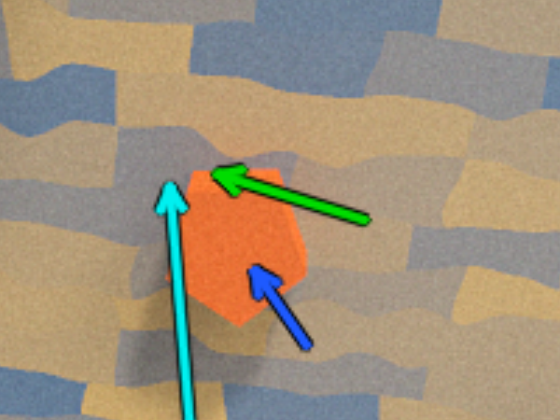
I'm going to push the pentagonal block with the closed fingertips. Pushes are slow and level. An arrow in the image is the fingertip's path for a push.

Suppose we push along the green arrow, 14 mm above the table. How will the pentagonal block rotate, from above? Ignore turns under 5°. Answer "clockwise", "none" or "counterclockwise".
counterclockwise
